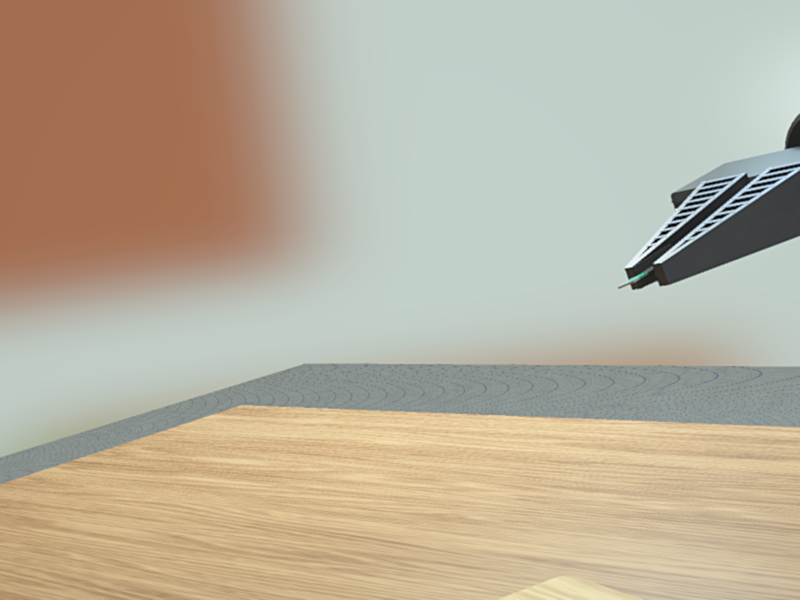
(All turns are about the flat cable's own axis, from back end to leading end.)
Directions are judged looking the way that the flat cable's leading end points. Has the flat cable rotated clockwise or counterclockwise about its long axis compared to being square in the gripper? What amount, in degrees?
Clockwise, 12°
